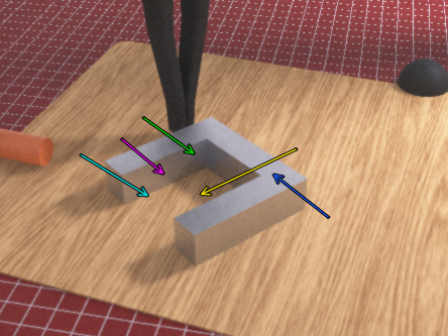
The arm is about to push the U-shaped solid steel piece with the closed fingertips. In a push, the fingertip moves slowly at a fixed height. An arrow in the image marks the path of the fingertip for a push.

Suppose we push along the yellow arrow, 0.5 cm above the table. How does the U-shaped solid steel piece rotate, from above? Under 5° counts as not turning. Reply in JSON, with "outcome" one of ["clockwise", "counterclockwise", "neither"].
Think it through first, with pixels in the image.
The push goes from [296, 149] to [201, 194].
In the image, it goes mostly left.
The center of mass is at [214, 180]. Projected to the push's height, it's at [214, 188].
The push's line passes through the center of mass.
Pushing left, through the center of mass, slides it with almost no turn.
Answer: {"outcome": "neither"}
